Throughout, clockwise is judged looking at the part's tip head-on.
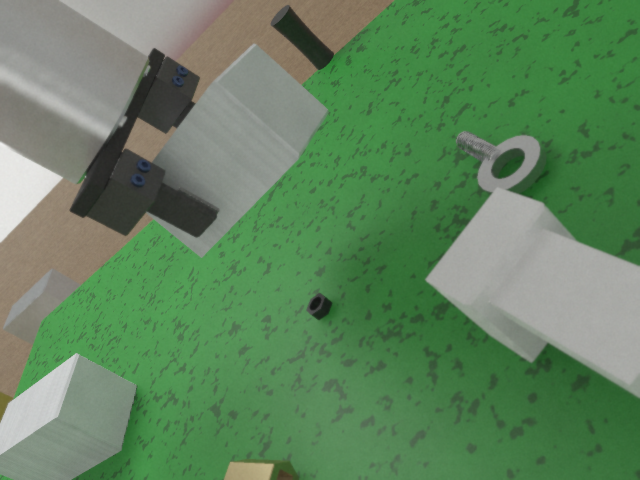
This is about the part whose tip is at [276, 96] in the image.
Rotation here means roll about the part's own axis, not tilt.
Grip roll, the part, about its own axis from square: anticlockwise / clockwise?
clockwise
